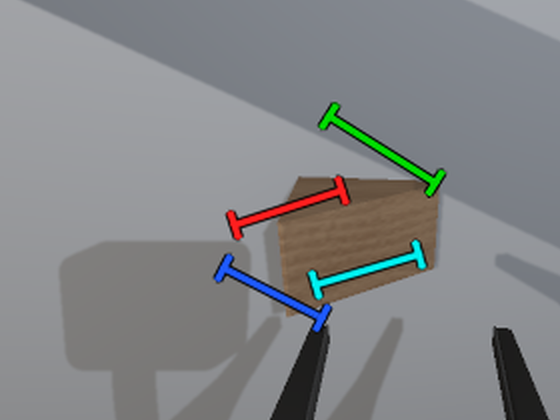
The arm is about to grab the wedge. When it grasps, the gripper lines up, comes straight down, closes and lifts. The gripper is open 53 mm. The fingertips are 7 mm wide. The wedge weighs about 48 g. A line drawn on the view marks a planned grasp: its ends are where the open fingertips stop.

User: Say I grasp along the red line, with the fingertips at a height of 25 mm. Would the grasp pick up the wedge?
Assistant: No
